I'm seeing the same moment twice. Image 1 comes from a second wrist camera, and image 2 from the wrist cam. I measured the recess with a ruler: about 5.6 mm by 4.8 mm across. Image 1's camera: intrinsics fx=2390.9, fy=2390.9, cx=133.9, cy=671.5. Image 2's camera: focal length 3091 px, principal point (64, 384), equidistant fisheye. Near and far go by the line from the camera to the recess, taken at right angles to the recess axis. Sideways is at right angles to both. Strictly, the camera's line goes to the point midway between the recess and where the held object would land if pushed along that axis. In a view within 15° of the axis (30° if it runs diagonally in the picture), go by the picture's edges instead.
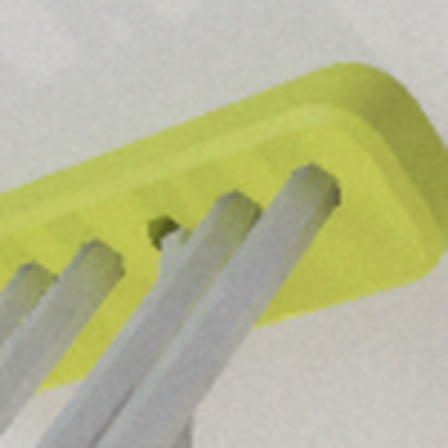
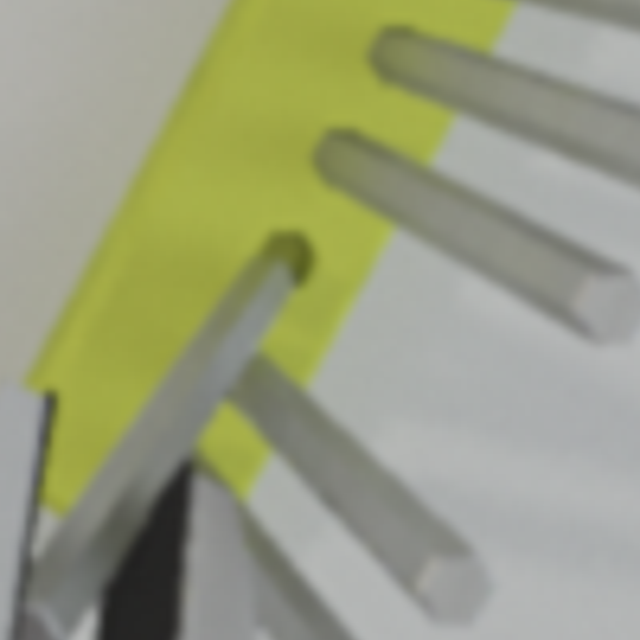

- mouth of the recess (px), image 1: (169, 237)
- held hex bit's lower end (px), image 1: (187, 244)
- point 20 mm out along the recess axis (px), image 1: (74, 365)
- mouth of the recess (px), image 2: (286, 260)
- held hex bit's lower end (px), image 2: (266, 282)
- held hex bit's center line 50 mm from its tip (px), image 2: (136, 475)
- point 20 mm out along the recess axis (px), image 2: (338, 299)
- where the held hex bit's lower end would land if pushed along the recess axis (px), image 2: (264, 280)
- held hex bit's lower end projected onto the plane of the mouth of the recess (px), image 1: (191, 238)

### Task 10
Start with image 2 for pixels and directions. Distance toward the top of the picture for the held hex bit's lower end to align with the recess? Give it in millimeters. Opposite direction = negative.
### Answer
1.7

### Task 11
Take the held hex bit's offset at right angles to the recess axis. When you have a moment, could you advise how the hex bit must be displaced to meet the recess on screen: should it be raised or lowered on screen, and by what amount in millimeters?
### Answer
Raised, 1.7 mm

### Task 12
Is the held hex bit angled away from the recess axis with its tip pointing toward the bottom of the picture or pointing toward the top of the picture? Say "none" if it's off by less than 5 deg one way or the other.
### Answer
up

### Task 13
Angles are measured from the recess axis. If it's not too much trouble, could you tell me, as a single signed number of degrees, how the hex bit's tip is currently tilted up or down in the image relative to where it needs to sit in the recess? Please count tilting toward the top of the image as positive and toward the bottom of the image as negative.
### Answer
+6°
